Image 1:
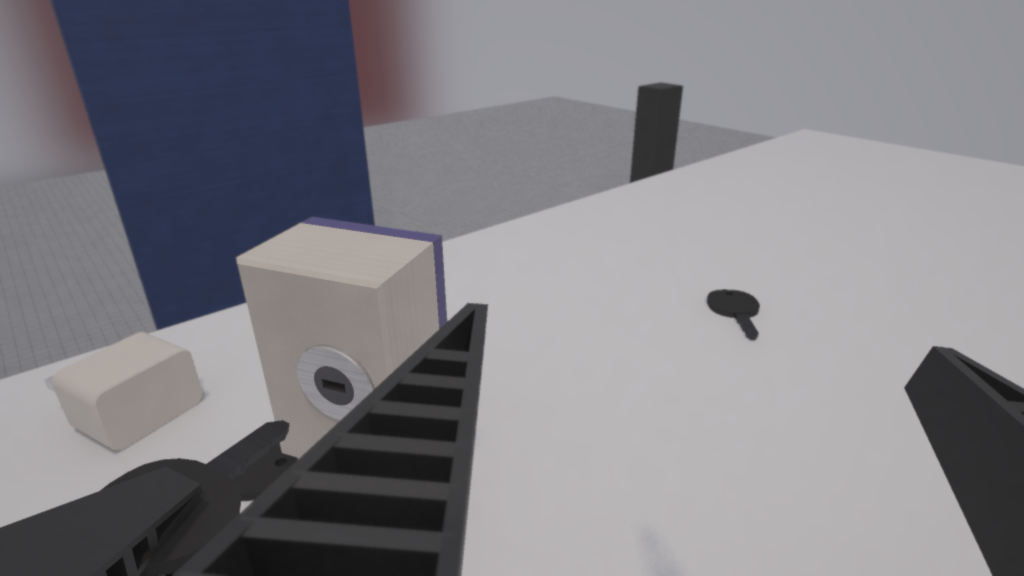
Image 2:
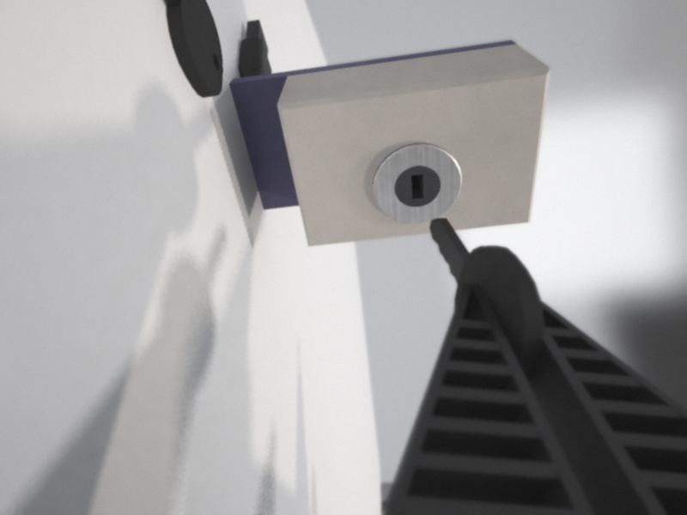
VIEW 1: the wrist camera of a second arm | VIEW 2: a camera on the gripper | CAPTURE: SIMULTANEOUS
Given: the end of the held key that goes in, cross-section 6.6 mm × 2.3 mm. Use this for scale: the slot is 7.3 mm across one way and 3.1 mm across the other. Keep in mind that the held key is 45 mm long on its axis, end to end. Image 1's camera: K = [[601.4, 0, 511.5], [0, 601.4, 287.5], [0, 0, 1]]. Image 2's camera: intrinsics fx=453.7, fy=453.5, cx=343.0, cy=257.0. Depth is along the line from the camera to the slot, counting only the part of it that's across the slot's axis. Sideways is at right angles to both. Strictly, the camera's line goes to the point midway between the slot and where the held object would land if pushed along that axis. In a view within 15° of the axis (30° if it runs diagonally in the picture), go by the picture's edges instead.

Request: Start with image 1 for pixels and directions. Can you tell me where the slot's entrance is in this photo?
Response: (333,386)

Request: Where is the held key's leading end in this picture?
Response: (285,425)

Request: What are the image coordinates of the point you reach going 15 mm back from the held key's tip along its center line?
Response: (238,459)

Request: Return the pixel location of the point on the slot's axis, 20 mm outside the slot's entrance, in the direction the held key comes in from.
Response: (284,433)

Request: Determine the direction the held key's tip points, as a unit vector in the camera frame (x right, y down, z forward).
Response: [0.35, -0.29, 0.89]

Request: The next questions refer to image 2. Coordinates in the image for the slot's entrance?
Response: (417,186)

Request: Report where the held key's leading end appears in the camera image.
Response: (434,223)

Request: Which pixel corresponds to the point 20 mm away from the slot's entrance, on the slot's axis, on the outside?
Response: (428,226)

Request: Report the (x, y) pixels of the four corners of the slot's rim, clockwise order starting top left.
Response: (411,175), (422,174), (423,198), (412,199)

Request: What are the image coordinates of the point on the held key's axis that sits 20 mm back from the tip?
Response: (465,273)

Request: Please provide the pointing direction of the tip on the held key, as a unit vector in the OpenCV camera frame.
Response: [-0.15, -0.56, 0.81]

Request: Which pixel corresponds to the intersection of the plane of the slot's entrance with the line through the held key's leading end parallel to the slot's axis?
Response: (423,186)

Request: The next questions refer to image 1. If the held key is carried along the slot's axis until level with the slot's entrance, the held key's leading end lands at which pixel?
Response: (333,381)

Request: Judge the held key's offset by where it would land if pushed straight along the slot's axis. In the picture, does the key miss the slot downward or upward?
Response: It misses upward in the picture.

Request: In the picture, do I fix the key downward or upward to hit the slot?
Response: Fix it downward in the picture.

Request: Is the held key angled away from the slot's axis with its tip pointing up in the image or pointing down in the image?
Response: down

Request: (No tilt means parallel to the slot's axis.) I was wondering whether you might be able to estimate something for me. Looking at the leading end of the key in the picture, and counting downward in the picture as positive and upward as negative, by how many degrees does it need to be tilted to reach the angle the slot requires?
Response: -6°

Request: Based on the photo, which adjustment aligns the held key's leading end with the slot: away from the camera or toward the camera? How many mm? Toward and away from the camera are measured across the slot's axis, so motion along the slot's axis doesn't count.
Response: 1.2 mm away

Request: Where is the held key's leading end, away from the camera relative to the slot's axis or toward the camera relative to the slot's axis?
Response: toward

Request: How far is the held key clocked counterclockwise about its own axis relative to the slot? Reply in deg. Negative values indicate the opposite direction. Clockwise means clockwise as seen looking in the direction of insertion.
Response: -13

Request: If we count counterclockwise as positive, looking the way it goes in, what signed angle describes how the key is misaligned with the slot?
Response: -13°

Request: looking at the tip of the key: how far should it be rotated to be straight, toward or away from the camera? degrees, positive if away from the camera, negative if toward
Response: -6°
